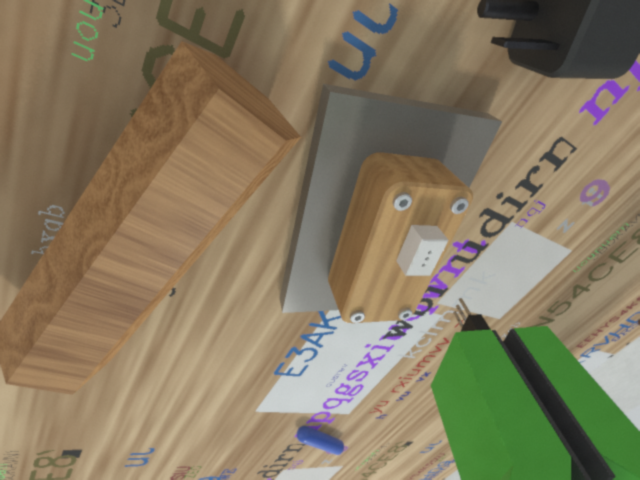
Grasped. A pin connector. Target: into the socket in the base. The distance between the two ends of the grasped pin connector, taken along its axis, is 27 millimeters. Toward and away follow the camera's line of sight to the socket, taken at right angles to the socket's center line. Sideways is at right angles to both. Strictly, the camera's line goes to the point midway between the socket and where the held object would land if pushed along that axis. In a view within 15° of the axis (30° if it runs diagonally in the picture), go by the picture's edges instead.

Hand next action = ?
Tilt the pin connector's back end 4 degrees right and 4 degrees away from the camera, pivoting on its tip. Twist it 8 degrees clockwise, as seen from its back end. Move the pin connector 0.6 mm right. Then guide it straight in.

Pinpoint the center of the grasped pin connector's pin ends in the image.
[457, 305]

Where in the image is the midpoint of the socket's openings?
[427, 259]

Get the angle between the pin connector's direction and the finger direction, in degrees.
0

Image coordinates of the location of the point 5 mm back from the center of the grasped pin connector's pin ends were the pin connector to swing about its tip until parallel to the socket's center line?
[467, 320]

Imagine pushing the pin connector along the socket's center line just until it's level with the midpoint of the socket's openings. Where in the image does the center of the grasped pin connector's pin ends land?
[425, 260]
